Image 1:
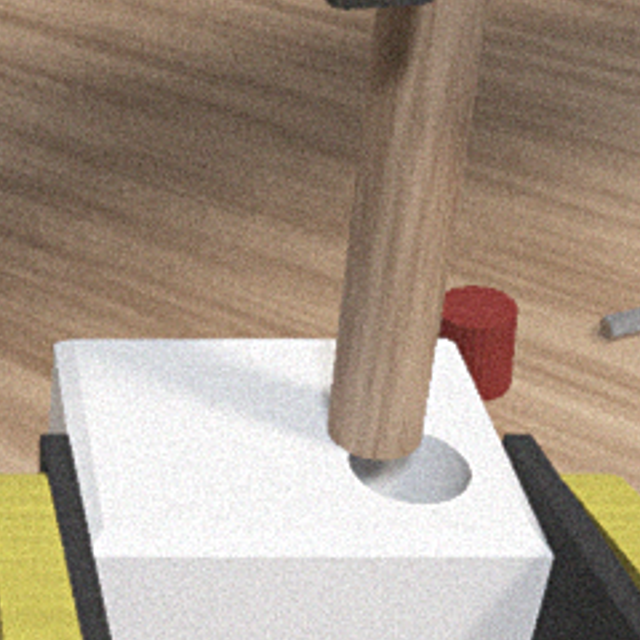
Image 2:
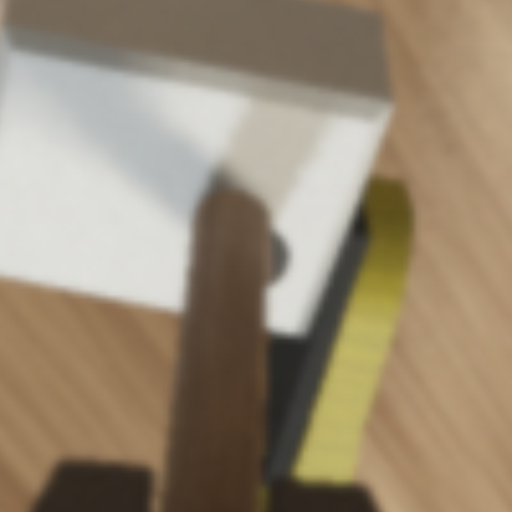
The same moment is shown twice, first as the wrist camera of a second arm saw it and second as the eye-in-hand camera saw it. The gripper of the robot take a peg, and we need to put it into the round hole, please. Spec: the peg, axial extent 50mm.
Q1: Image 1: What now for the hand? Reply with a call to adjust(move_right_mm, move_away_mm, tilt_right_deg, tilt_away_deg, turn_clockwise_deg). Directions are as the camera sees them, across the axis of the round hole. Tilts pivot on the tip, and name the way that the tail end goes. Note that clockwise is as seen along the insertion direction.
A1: adjust(2.9, -3.0, 2, 1, 0)
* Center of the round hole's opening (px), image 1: (409, 465)
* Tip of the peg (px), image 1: (374, 431)
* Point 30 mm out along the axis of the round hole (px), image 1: (484, 96)
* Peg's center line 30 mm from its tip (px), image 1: (423, 66)
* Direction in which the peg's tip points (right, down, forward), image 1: [0.04, 0.84, 0.55]
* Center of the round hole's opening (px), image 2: (240, 257)
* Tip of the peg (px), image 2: (231, 221)
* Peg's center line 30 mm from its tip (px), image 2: (211, 474)
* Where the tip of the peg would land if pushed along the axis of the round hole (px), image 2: (231, 220)
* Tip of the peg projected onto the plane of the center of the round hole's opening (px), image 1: (373, 433)
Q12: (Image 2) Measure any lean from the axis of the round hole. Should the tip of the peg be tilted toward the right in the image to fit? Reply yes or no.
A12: no
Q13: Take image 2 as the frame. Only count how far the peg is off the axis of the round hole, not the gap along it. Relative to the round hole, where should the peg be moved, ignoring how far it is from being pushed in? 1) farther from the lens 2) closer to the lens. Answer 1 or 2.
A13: 1
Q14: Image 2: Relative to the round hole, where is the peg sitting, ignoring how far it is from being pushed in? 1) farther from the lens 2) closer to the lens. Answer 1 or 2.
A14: 2
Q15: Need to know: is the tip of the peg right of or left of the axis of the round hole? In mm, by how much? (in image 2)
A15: Left, 0.7 mm
